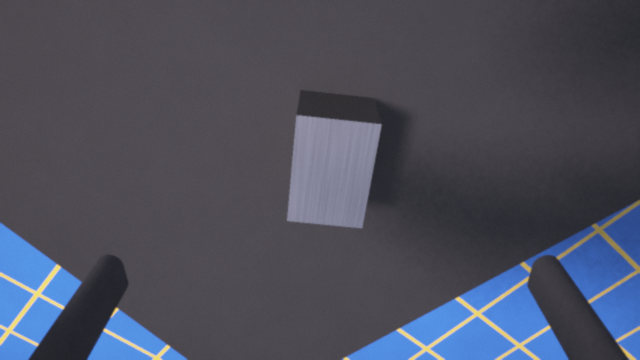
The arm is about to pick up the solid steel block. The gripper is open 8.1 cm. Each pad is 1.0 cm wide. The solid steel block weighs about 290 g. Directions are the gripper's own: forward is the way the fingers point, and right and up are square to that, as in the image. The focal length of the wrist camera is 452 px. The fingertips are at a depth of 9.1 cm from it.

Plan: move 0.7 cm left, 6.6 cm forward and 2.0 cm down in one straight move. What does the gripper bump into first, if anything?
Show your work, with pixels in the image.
Path of the gripper's tip: (326, 271) to (307, 192)
Height above the table: 10.5 cm to 3.8 cm
Nothing is in the way.
Answer: Nothing

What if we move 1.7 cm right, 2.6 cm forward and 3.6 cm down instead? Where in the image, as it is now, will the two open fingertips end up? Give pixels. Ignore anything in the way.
(244, 307) and (524, 308)

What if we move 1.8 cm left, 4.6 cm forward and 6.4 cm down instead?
(165, 325) and (390, 326)

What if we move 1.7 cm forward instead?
(155, 223) and (499, 223)

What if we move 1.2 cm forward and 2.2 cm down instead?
(164, 305) and (490, 306)

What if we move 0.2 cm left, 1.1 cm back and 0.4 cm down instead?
(96, 325) and (534, 327)
